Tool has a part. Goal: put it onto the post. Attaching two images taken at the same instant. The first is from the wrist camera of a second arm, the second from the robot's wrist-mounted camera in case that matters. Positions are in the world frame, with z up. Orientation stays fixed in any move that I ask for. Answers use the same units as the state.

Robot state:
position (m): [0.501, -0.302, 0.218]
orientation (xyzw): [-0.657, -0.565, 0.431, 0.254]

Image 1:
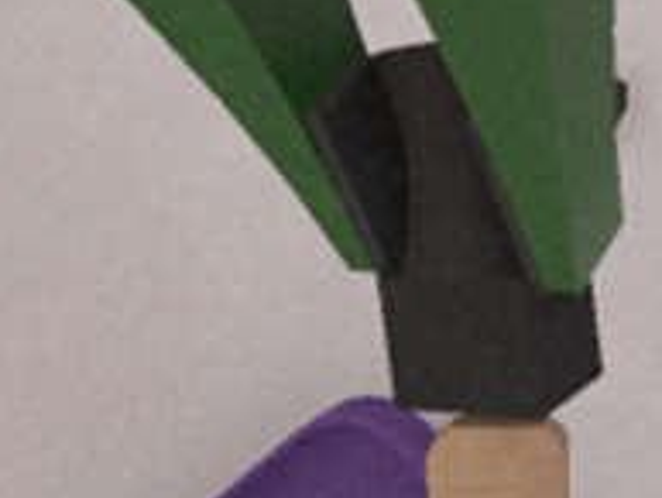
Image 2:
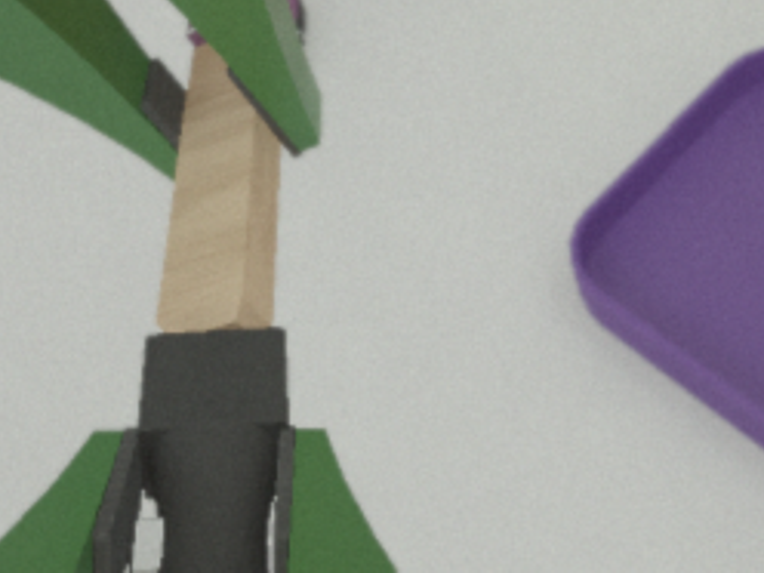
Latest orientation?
[-0.657, -0.565, 0.431, 0.254]
